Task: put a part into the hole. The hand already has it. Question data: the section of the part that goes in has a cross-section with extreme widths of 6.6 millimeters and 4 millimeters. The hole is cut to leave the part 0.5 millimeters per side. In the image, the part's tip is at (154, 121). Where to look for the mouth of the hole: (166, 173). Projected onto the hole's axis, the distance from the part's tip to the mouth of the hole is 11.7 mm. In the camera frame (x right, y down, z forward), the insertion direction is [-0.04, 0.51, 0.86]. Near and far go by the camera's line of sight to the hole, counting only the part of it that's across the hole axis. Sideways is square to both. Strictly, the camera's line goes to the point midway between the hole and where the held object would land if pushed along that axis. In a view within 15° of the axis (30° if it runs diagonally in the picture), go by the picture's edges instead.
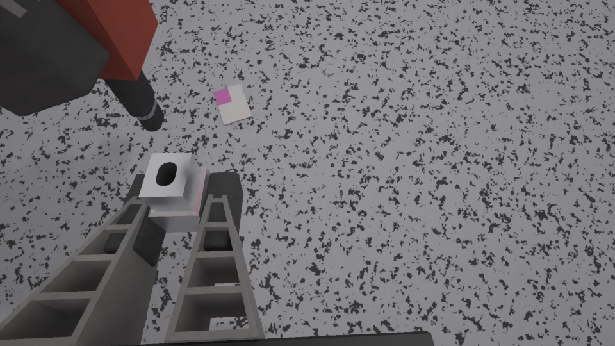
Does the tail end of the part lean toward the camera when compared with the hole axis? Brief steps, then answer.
Leading end at (154, 121)
20 mm back along its center line: (109, 53)
If it were straight, that would be at (107, 48)
The difference has a component of 5.6 px toward the camera
At about 3.45 px/mm, that's 5.6 / 3.45 = 1.6 mm
Its tail end leans asin(1.6 / 20) = 5° that way, so its leading end points away from the camera
=> yes

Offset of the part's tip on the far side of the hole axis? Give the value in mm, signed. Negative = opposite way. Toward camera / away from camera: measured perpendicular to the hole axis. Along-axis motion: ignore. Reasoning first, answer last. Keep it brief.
Leading end at (154, 121), hole at (166, 173)
Gap along the axis ≈ 11.7 mm
Pushed straight in, it lands at (172, 149)
Its miss has a component of 18.7 px away from the camera
Scale that way ≈ 2.9 px/mm
Offset = 18.7 / 2.9 = 6.4 mm
=> 6.4

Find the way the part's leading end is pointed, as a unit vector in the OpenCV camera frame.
[-0.08, 0.45, 0.89]

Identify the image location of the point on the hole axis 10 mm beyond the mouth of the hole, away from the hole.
(149, 152)
